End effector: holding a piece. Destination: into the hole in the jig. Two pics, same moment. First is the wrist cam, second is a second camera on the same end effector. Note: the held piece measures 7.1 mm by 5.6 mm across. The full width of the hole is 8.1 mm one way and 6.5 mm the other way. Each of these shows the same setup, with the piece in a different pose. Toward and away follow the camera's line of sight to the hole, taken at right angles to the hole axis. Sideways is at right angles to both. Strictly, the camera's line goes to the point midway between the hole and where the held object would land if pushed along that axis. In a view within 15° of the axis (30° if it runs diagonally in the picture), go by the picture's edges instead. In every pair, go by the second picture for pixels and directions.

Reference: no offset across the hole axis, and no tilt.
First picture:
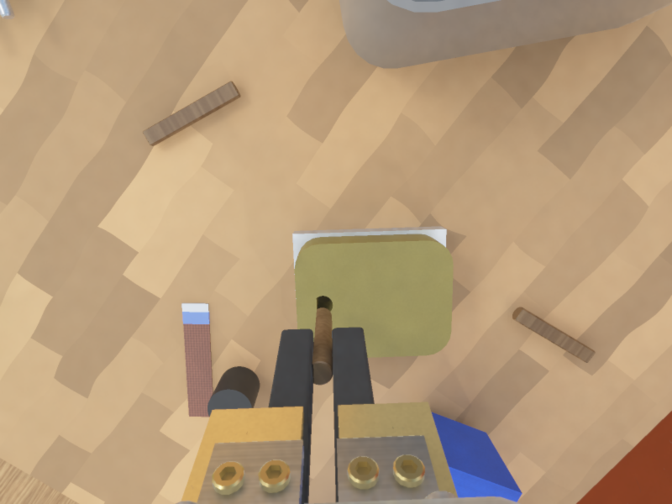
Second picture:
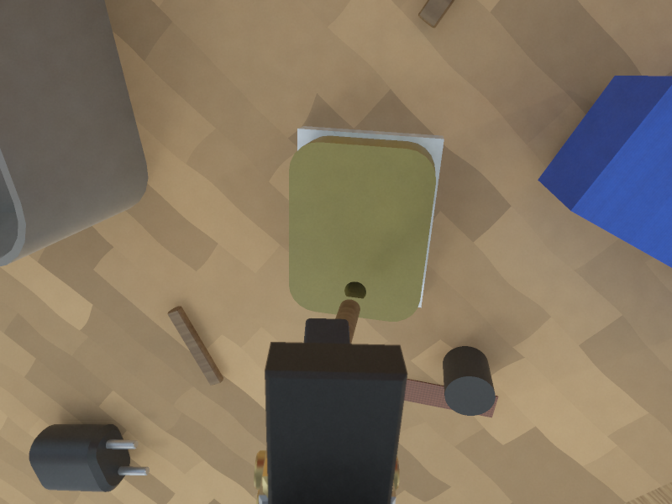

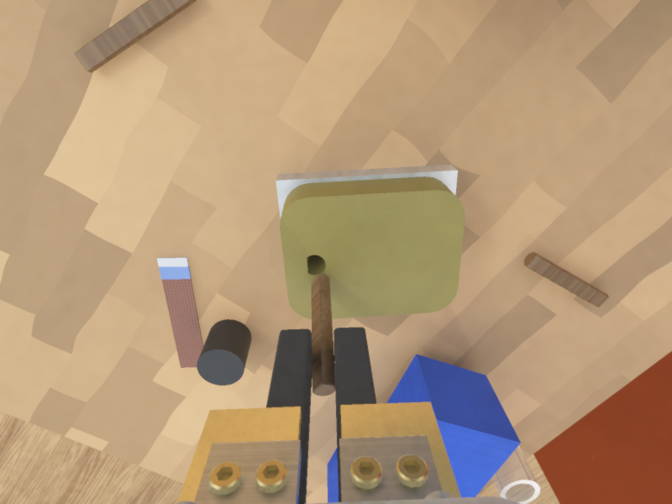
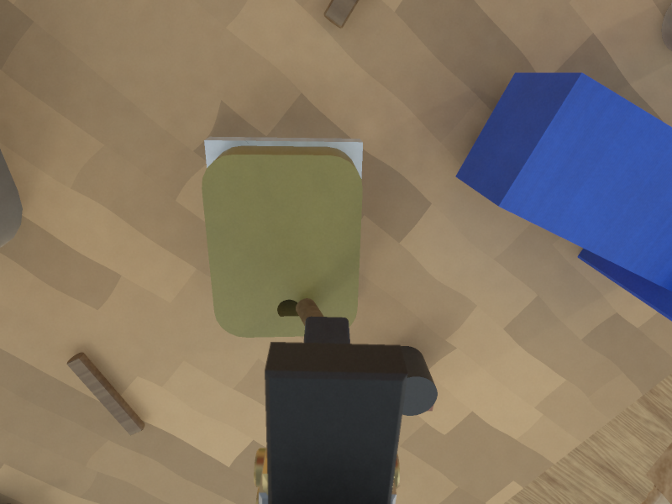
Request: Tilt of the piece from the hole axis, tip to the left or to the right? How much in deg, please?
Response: Left, 16.3 deg
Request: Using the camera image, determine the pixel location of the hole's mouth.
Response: (289, 309)

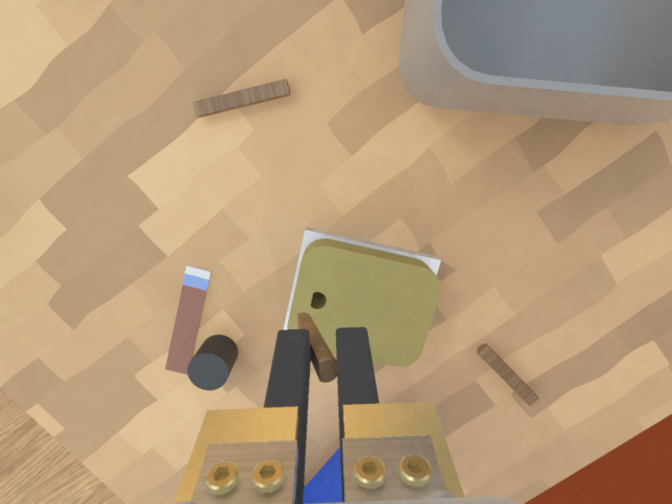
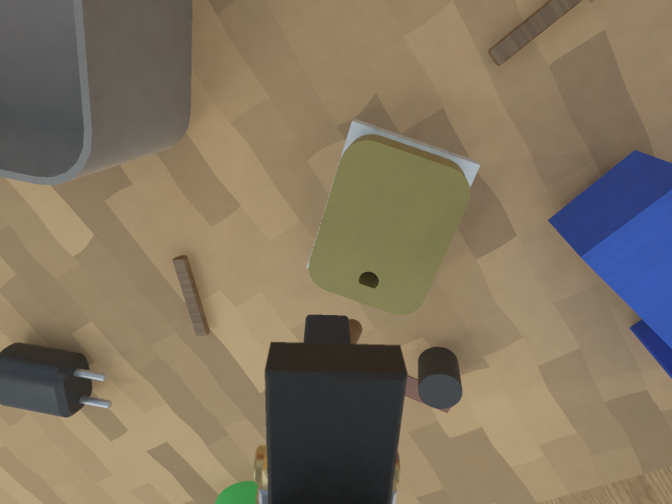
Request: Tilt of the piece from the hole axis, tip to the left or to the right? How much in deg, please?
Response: Right, 5.5 deg
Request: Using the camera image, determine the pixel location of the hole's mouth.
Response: (368, 280)

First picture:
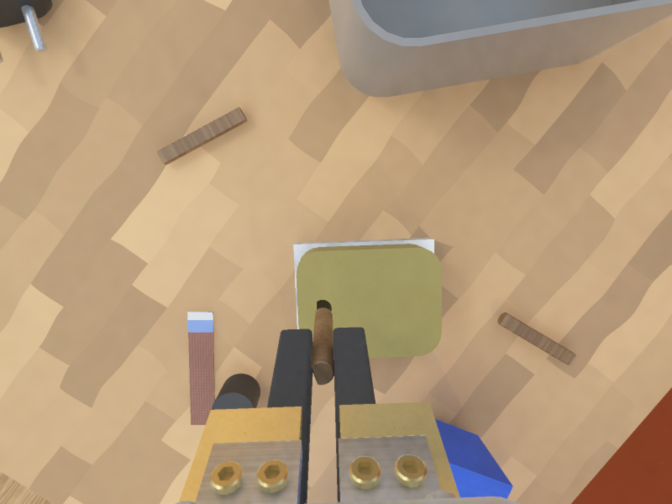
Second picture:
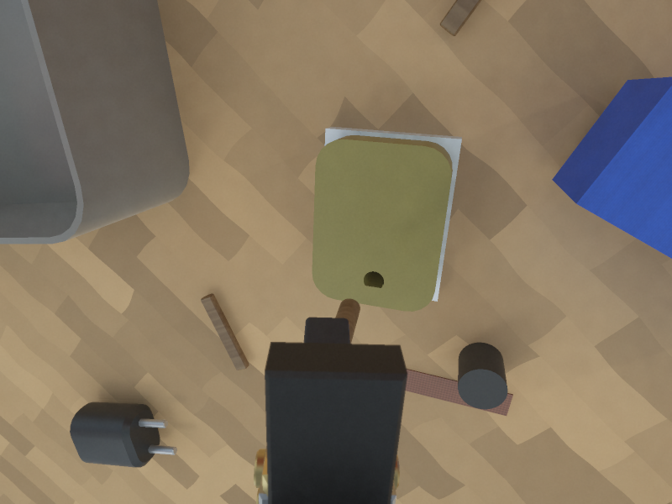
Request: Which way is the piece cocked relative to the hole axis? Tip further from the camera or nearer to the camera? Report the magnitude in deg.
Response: 0.0 deg
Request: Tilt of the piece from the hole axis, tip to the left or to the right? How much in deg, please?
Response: Left, 5.1 deg
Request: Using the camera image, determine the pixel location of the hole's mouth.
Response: (373, 281)
